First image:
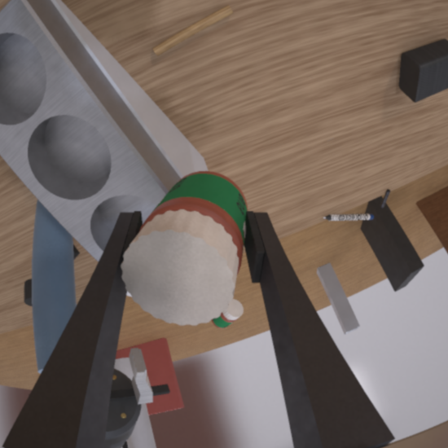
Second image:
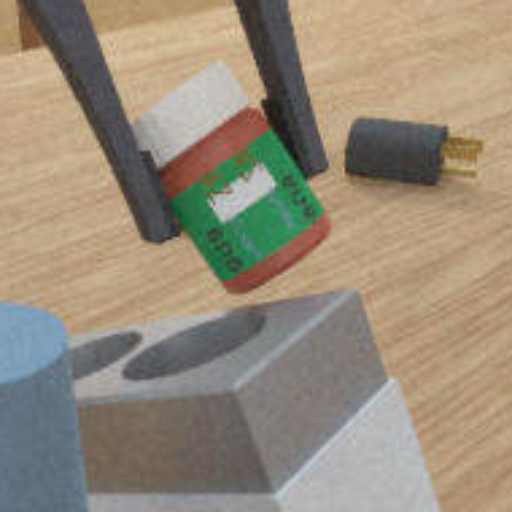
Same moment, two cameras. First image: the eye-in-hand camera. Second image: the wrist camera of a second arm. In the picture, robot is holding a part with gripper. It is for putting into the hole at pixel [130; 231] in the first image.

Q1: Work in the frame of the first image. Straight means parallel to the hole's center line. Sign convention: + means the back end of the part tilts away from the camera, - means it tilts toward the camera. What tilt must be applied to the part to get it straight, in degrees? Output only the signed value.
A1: +7
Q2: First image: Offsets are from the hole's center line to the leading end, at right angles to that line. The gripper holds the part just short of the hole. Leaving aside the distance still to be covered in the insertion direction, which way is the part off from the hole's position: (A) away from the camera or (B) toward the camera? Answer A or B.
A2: B
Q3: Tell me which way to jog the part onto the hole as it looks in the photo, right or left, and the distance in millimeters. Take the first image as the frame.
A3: Left, 29.5 millimeters
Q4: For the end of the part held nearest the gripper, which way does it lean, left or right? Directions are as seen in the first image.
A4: left
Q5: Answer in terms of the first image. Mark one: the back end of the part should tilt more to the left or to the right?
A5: right
